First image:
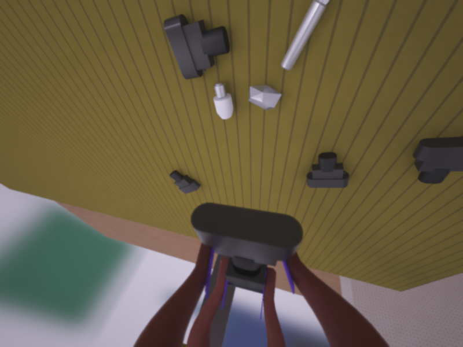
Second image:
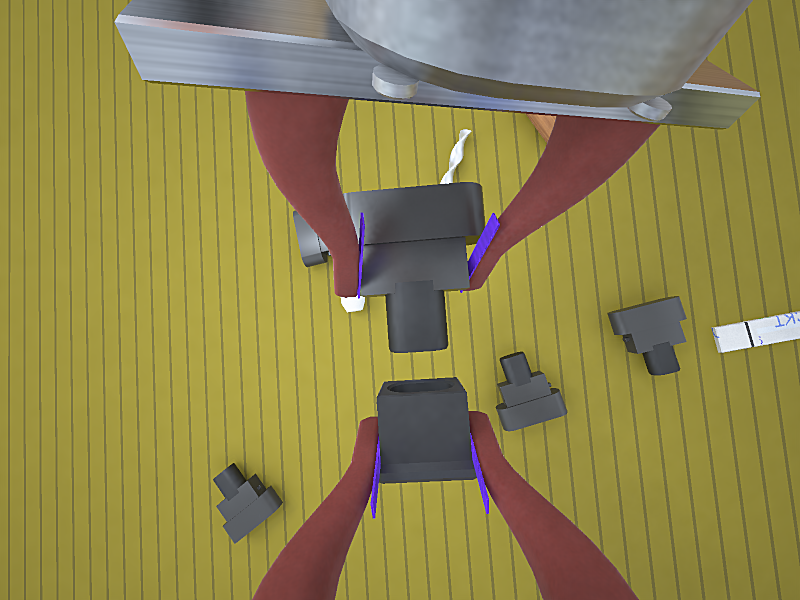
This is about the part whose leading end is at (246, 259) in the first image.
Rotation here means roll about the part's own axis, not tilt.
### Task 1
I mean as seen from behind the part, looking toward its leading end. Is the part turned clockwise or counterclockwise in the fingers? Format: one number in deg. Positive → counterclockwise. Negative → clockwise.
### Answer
-15

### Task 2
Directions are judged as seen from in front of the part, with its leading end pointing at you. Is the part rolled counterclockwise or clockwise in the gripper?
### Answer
Counterclockwise
